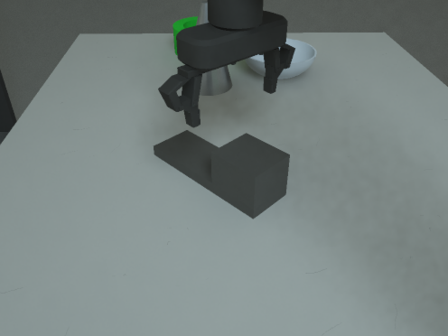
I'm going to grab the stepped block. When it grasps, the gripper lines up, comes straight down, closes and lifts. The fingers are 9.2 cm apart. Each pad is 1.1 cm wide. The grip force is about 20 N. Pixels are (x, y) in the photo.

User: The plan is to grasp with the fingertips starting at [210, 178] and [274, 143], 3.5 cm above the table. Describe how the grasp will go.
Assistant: It's held firmly, and lifts cleanly.
